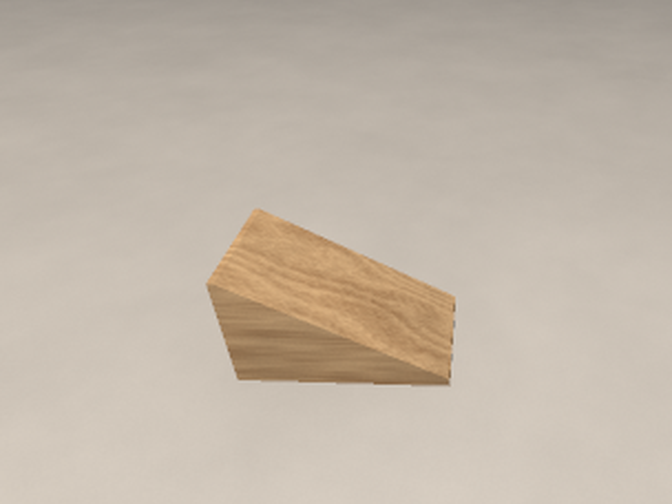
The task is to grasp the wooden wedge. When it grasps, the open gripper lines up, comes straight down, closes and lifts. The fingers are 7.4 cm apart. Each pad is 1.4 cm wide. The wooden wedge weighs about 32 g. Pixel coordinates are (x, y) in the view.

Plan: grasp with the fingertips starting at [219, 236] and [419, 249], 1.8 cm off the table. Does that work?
No
